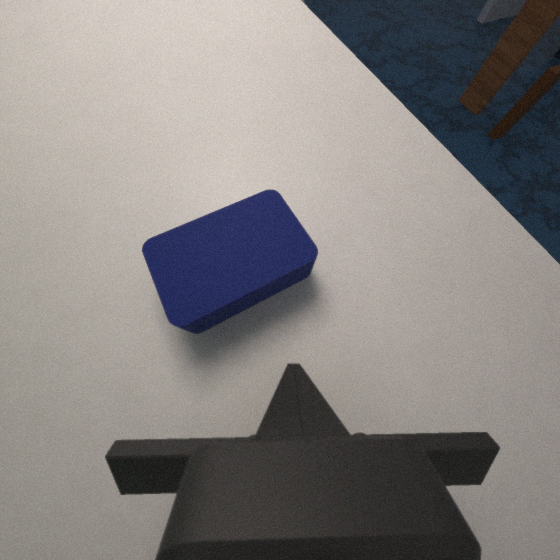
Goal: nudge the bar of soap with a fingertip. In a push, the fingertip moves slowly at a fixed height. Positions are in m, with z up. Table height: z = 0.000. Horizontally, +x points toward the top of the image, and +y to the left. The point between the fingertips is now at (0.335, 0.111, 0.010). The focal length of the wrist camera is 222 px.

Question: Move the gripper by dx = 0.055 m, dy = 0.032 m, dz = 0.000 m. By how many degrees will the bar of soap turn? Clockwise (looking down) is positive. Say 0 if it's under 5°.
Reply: 0

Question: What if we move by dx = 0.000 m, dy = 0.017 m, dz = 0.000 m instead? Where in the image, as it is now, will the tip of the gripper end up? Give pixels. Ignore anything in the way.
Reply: (263, 366)

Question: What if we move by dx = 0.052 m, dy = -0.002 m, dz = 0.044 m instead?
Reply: (302, 245)

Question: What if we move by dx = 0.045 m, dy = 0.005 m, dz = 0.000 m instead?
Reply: (283, 290)

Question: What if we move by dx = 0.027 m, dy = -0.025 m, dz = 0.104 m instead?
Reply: (487, 187)
